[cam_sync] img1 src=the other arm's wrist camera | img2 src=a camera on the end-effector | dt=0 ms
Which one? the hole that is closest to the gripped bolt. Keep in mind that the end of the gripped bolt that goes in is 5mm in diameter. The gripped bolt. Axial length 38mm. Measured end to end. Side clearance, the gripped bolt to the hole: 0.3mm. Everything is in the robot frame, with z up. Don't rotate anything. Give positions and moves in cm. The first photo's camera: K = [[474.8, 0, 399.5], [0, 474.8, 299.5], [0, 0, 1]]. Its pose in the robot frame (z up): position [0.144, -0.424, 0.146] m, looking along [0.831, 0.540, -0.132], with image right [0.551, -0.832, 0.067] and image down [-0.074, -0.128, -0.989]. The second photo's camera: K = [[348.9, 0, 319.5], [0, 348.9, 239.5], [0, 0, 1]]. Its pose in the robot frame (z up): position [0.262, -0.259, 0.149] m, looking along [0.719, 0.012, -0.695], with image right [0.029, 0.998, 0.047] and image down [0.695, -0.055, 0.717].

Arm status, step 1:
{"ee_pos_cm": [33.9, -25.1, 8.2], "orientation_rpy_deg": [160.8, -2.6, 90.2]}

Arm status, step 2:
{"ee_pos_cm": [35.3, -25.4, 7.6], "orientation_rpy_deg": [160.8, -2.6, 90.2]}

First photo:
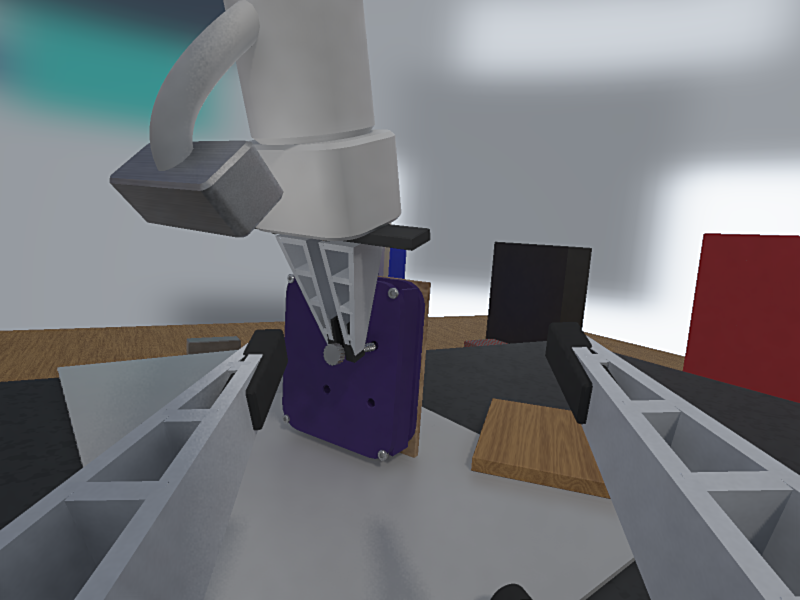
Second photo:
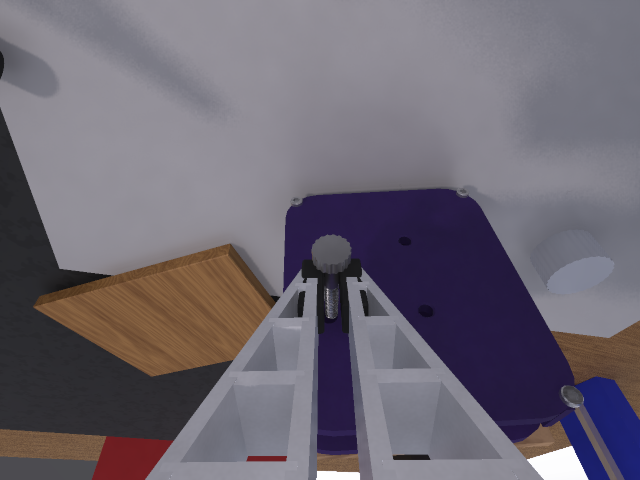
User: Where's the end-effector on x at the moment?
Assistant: 35.3

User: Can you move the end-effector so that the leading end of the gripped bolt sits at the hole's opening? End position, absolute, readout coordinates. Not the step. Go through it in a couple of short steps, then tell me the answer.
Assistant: Now at [35.3, -25.4, 7.6]
Move by [0.0, -0.1, 0.1]
x: 35.3 + 0.0 = 35.3
y: -25.4 - 0.1 = -25.5
z: 7.6 + 0.1 = 7.7
Answer: [35.3, -25.5, 7.7]
